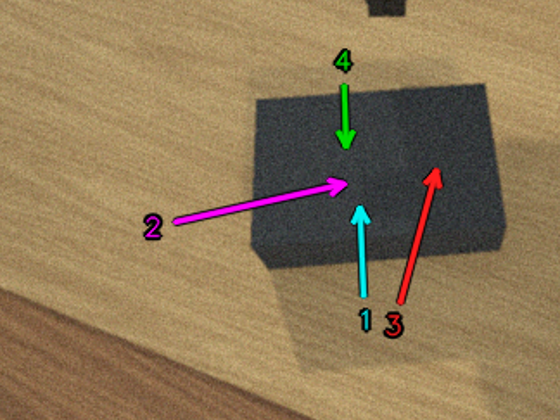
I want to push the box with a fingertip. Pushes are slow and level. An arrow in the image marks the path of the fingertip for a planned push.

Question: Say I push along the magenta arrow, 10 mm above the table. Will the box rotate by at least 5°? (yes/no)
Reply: no
